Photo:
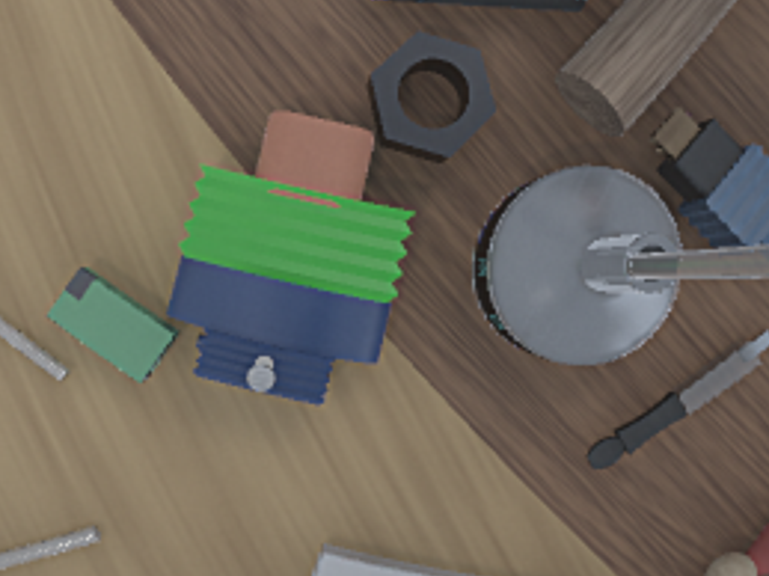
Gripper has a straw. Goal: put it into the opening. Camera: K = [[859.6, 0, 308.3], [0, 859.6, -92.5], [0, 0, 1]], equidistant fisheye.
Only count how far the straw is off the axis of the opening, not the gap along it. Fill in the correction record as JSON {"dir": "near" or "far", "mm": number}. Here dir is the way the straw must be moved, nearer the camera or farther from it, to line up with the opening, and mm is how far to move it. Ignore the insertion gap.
{"dir": "far", "mm": 11}

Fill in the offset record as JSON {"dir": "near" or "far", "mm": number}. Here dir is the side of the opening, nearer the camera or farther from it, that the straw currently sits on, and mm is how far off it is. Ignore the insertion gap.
{"dir": "near", "mm": 11}
